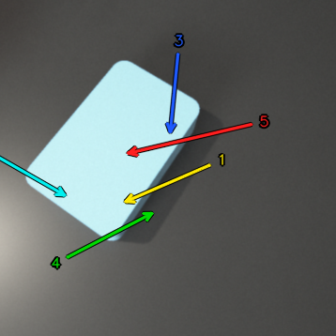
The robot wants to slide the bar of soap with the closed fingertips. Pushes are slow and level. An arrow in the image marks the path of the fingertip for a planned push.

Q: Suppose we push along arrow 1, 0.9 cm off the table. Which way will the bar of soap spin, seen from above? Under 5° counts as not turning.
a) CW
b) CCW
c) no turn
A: a
